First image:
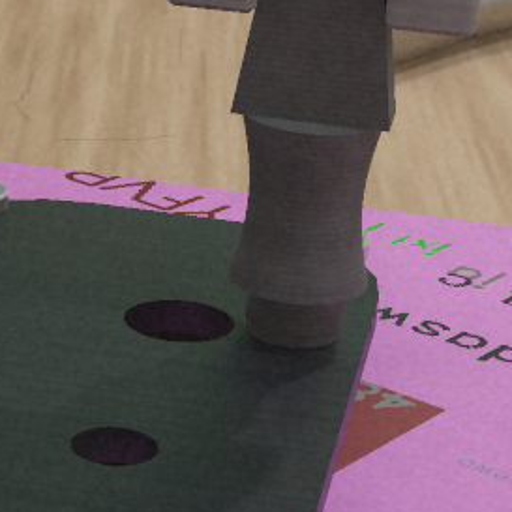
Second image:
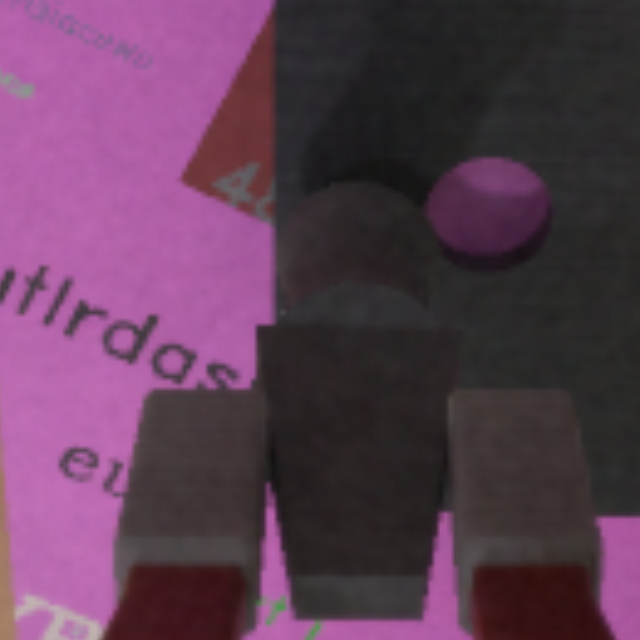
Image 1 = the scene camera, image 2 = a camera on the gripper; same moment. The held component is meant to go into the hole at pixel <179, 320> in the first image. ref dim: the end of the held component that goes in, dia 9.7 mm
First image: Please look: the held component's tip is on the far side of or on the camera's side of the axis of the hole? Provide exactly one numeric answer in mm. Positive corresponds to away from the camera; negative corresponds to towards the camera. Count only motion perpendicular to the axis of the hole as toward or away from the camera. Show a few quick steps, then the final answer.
The first image: tip at (293, 329), hole at (179, 320)
The second image: tip at (357, 227), hole at (488, 216)
Let g be the gap along the axis, d the offset away from the first image's camera, and s the offset to the right in the first image
s ≈ 11.4 mm
In the first image it looks 0.0 mm out along the axis: 0.93 g + 0.38 d - 0.01 s = 0.0
In the second image it looks -0.8 mm out along the axis: 0.45 g + 0.89 d - 0.06 s = -0.8
Solving: g = 0.2 mm, d = -0.2 mm
Final answer: -0.2

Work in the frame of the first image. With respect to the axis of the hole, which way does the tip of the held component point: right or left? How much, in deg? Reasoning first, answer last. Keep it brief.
Tip at (293, 329)
30 mm back along its center line: (320, 35)
If it were straight, that would be at (321, 35)
The difference has a component of 0.9 px left
At about 10.65 px/mm, that's 0.9 / 10.65 = 0.1 mm
Its tail end leans asin(0.1 / 30) = 0° that way
Final answer: 0°
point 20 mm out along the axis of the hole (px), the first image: (193, 128)
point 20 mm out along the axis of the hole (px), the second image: (508, 335)
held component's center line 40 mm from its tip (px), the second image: (358, 510)
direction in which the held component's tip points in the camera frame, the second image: [0.00, -0.41, 0.91]
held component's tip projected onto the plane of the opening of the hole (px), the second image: (357, 226)
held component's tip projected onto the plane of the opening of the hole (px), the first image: (293, 331)

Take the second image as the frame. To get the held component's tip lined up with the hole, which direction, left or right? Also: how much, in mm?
right, 11.4 mm
